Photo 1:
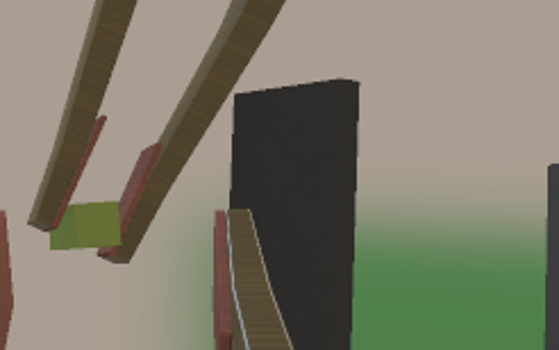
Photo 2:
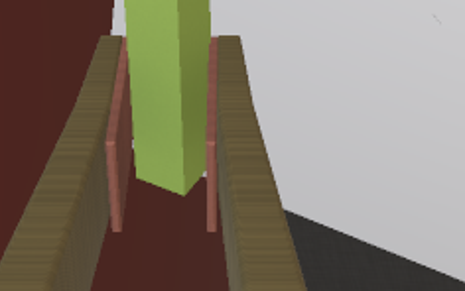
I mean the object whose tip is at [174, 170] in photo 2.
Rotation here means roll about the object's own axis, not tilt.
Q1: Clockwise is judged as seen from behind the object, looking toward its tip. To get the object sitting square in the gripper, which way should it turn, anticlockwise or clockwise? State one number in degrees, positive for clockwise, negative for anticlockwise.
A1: -29

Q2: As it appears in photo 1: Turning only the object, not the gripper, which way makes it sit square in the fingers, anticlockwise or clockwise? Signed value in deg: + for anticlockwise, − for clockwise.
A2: -29
